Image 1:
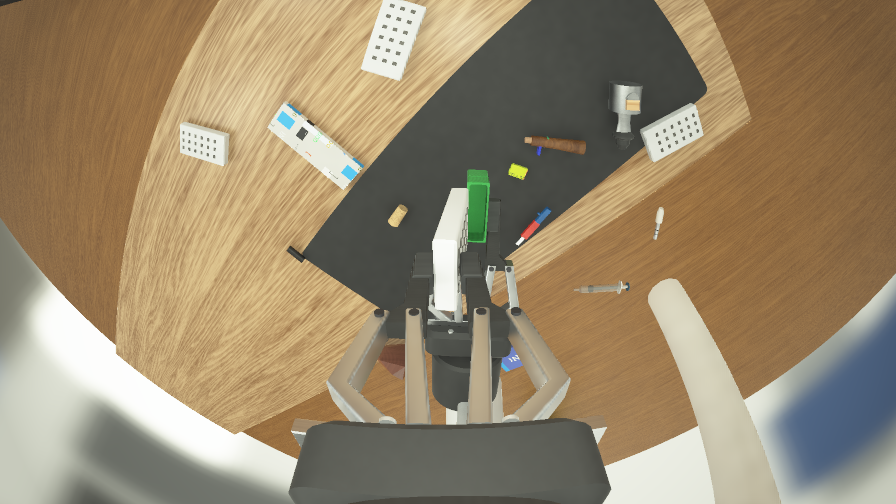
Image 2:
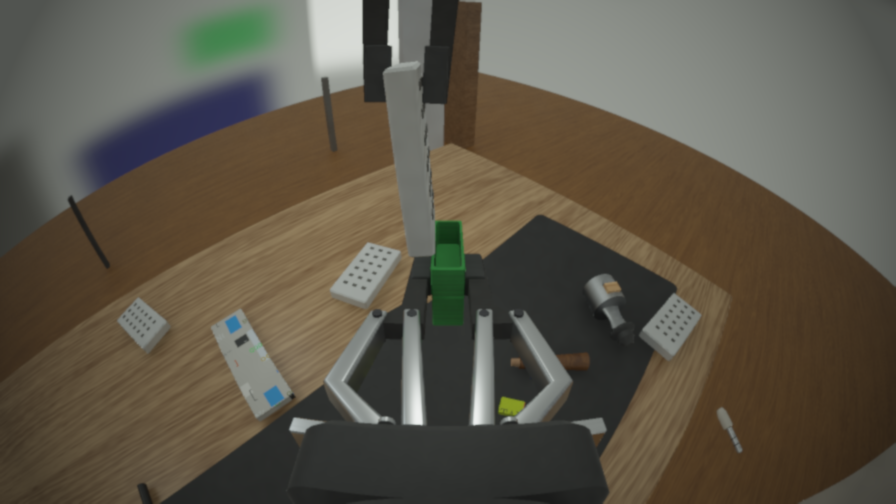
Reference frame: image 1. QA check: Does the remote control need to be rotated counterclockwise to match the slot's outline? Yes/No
No
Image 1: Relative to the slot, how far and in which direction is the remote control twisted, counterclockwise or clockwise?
It's twisted 2° counterclockwise.
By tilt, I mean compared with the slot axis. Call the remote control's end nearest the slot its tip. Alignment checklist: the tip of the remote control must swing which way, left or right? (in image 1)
left
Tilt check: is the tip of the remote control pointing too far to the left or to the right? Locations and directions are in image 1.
right
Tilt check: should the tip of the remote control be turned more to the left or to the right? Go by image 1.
left
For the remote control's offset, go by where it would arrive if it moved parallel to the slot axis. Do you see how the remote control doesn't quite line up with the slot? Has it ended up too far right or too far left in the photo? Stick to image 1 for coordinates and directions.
It's ended up too far left.
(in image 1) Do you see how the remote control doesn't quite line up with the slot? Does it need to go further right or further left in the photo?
It needs to go further right.
